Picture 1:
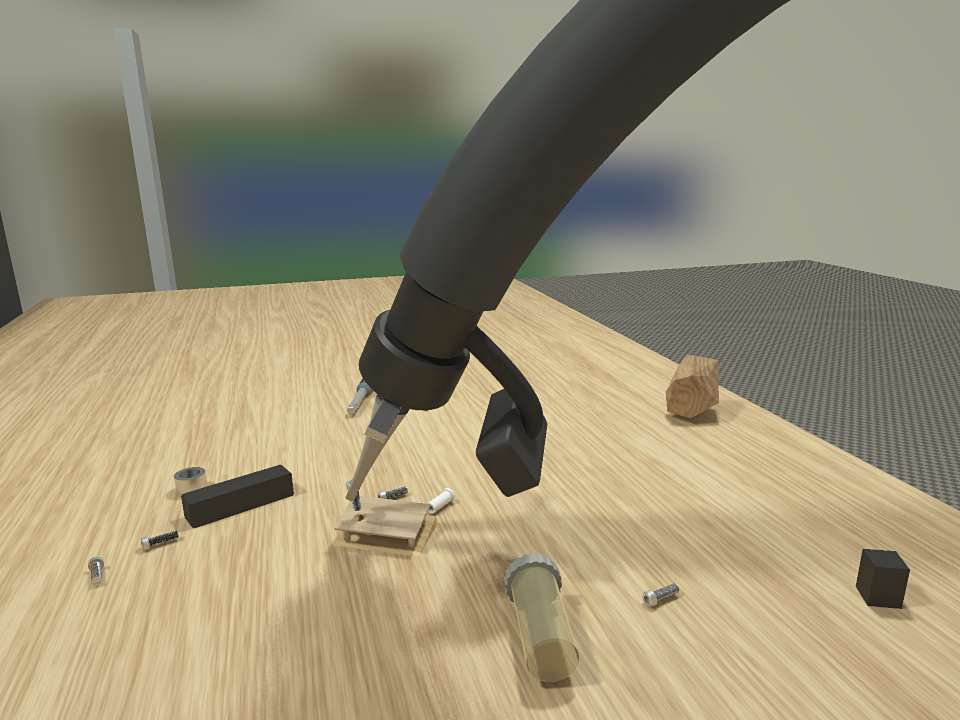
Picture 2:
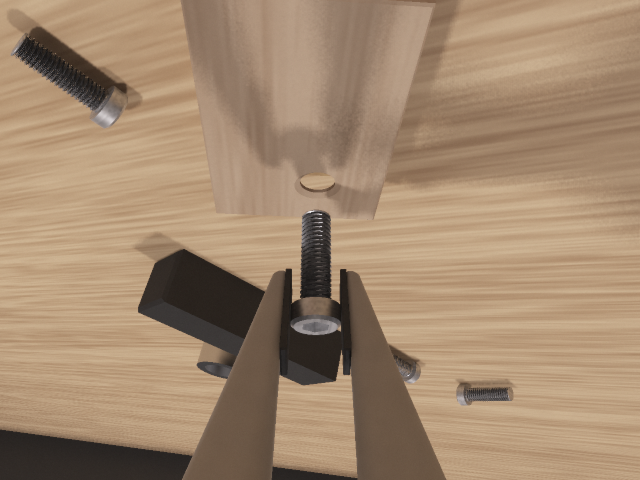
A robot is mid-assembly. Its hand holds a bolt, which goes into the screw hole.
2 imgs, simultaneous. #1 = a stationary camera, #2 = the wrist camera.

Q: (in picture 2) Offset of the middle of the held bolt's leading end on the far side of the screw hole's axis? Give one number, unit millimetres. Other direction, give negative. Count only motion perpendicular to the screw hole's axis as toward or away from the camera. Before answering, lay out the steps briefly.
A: Picture 2: tip at (316, 216), screw hole at (317, 185)
Picture 1: tip at (357, 508), screw hole at (359, 516)
Let g be the gap along the axis, d the offset away from picture 2's camera, and s the offset to the right in picture 2
s ≈ -0.2 mm
In picture 2 it looks 6.2 mm out along the axis: 0.82 g + 0.57 d = 6.2
In picture 1 it looks -0.1 mm across the axis (right is positive): -0.9 d - 0.43 s = -0.1
Solving: g = 7.4 mm, d = 0.2 mm
=> 0.2
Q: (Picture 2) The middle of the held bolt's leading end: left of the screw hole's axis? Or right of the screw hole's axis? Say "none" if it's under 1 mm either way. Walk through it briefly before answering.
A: Tip at (316, 216), screw hole at (317, 185)
Gap along the axis ≈ 7.4 mm
Pushed straight in, it lands at (316, 186)
Its miss has a component of 0.8 px left
Scale that way ≈ 4.82 px/mm
Offset = 0.8 / 4.82 = 0.2 mm
=> none
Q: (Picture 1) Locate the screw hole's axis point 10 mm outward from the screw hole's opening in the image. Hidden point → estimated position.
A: (357, 505)
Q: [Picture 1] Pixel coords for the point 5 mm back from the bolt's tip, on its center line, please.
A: (356, 503)
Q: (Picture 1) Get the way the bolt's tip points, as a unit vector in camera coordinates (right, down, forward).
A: [0.06, 0.88, 0.48]
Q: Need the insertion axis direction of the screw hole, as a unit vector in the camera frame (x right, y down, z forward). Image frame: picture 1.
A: [0.05, 0.88, 0.47]
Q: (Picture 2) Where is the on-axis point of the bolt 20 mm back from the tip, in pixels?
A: (315, 309)
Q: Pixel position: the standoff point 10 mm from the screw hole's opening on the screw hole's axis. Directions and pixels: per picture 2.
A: (317, 227)
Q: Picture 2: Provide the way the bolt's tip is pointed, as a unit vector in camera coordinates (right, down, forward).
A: [0.00, -0.87, 0.49]
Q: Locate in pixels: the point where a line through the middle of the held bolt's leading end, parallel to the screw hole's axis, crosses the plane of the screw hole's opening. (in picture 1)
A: (358, 516)
